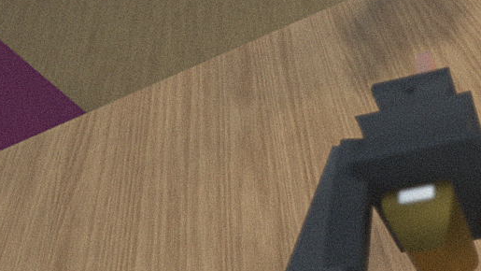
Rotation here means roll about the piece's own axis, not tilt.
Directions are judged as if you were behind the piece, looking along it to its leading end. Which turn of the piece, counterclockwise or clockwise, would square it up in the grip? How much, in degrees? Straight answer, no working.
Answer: 15° clockwise
